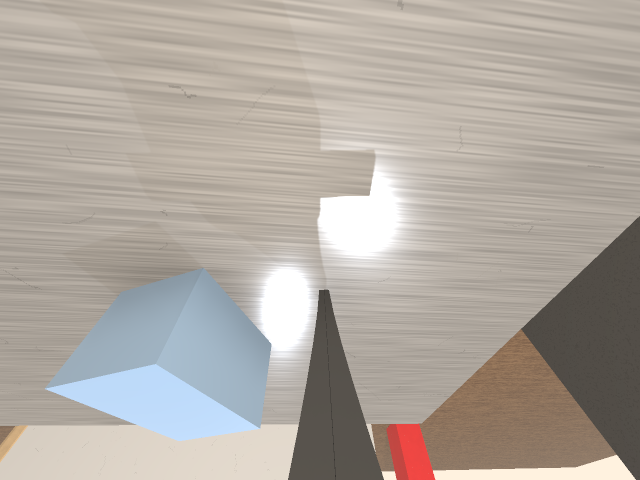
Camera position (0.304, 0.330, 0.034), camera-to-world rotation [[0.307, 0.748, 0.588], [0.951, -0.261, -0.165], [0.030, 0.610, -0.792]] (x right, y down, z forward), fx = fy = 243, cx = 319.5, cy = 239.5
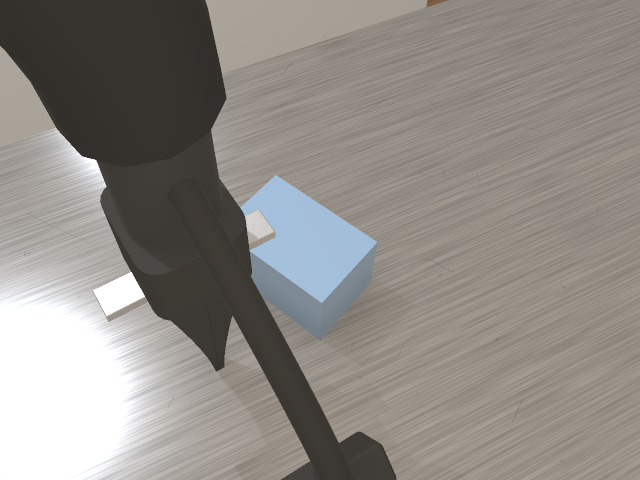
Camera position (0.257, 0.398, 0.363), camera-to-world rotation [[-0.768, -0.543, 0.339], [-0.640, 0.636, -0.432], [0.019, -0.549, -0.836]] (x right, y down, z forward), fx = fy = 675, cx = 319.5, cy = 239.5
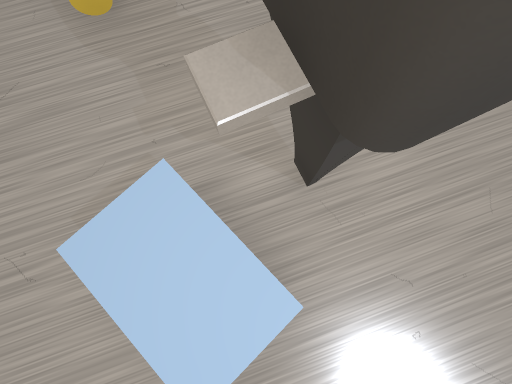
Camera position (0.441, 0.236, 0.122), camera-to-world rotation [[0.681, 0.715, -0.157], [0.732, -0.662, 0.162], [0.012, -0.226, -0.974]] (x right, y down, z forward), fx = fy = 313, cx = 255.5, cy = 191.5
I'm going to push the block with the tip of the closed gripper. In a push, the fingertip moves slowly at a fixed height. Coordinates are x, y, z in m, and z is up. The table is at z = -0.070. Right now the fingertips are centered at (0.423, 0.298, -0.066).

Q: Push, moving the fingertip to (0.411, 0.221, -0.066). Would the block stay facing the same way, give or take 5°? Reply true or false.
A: false
